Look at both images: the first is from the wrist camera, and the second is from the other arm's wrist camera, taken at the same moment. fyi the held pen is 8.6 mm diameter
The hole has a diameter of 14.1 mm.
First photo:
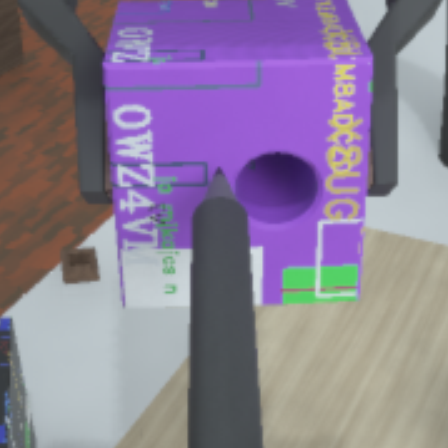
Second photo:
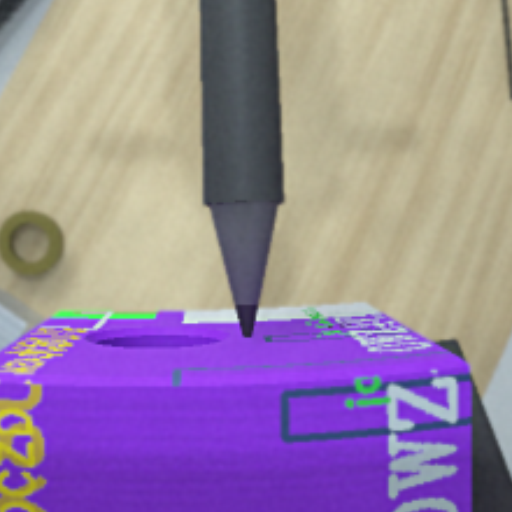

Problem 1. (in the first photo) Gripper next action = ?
Swing the held pen's rear end 4 degrees to the near side, pivoting on its leading end. Move the held pen 9.1 mm right and 5.6 mm to the far side. Then guide it straight in.
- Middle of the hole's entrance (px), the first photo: x=276, y=191
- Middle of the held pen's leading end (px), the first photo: x=219, y=169
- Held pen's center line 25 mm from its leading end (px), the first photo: x=221, y=263
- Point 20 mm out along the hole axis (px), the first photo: x=286, y=258
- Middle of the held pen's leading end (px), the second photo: x=247, y=337
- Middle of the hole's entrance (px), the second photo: x=157, y=336
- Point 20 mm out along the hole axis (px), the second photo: x=153, y=158
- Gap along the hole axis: 0.4 mm
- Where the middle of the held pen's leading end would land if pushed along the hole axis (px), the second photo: x=247, y=341
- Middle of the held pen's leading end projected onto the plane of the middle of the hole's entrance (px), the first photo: x=219, y=168
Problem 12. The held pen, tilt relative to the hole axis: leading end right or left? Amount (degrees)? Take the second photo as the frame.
0 degrees
